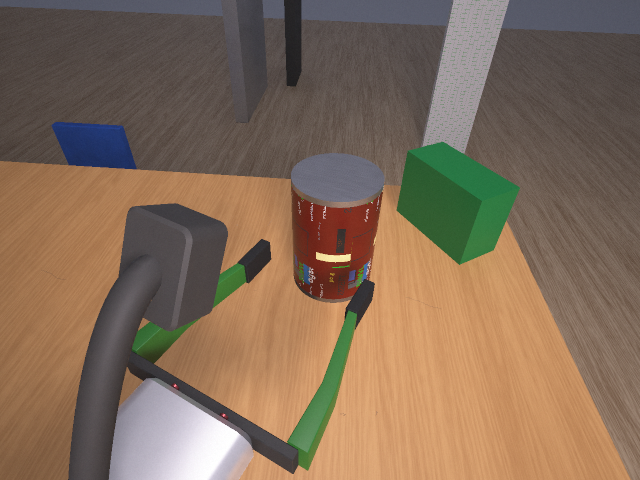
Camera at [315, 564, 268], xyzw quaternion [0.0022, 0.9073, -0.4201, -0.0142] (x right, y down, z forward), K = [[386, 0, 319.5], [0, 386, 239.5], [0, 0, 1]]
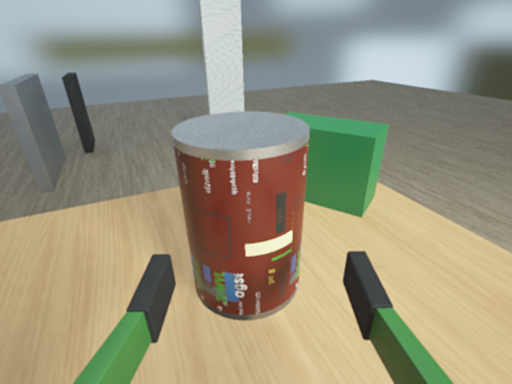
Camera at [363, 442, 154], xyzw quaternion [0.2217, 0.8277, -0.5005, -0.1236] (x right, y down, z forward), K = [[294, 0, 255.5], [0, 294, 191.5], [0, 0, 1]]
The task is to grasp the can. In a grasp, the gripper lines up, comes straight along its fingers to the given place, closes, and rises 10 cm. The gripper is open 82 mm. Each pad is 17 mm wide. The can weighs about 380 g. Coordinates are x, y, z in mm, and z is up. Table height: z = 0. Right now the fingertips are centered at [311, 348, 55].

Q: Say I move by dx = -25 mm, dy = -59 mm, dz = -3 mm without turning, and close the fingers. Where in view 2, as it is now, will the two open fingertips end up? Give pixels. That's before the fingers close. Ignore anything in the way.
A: [186, 207] and [307, 205]

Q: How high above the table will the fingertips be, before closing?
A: 52 mm

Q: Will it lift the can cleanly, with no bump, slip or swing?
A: Yes.

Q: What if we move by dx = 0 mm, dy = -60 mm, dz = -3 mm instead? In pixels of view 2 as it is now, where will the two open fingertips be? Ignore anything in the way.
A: [148, 216] and [275, 214]

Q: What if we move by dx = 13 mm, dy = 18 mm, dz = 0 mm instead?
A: [154, 307] and [352, 304]

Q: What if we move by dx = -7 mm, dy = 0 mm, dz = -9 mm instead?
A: [189, 278] and [351, 276]

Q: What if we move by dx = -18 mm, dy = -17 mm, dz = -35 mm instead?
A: [203, 286] and [338, 284]

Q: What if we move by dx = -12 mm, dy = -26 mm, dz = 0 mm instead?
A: [182, 234] and [327, 232]

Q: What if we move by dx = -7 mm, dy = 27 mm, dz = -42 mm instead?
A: [216, 362] and [384, 359]

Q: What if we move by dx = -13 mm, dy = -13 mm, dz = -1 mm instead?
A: [190, 247] and [343, 245]

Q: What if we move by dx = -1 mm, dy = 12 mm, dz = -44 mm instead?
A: [195, 346] and [351, 344]
